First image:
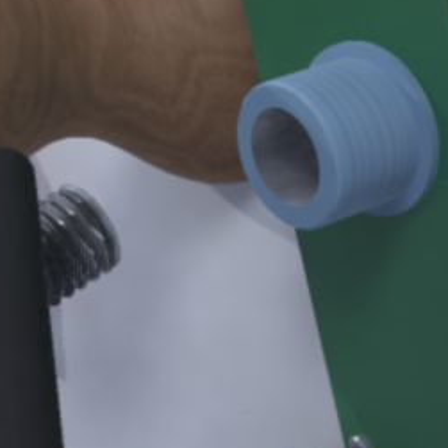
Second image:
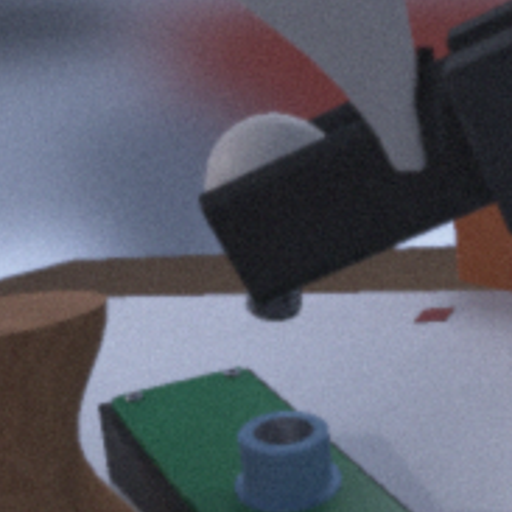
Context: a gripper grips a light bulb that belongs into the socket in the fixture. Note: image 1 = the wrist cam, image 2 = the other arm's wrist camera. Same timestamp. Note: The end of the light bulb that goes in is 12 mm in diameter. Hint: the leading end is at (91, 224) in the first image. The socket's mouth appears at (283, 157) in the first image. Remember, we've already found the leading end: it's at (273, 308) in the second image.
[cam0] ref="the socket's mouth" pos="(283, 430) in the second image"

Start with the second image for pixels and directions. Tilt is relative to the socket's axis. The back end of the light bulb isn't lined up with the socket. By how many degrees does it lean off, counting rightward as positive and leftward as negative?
+6°
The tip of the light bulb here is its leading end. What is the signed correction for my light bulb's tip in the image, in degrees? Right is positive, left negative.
6°
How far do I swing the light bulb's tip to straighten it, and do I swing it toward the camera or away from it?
11°, toward the camera
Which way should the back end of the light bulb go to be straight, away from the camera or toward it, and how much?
Away from the camera, 11 degrees.
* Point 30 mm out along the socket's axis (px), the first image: (85, 225)
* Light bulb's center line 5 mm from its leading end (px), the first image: (59, 245)
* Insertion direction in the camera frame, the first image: [0.90, -0.28, 0.33]
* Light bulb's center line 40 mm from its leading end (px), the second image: (279, 124)
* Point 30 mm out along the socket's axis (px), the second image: (272, 305)
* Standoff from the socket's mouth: 2.93 cm
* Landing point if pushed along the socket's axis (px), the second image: (284, 430)
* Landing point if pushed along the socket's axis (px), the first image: (285, 157)
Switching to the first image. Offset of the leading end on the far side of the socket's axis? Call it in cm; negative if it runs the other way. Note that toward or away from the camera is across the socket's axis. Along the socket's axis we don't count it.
-0.02
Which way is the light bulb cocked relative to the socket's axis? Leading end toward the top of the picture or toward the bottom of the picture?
Up
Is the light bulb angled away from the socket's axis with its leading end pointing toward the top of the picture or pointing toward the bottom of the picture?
Up
